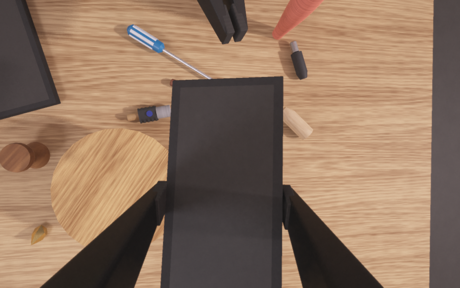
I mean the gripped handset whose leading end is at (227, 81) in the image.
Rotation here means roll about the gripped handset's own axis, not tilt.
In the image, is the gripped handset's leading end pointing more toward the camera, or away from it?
away
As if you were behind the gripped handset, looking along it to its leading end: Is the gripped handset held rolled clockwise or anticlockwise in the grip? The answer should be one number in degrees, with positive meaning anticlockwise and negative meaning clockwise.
11.0
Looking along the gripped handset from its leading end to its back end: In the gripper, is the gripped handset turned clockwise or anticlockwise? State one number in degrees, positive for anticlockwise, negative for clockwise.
-11.0
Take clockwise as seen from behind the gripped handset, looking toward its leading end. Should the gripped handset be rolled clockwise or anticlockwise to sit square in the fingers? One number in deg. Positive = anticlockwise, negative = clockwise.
-11.0
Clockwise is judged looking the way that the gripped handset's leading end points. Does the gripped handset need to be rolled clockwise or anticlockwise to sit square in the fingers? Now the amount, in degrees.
11.0° clockwise
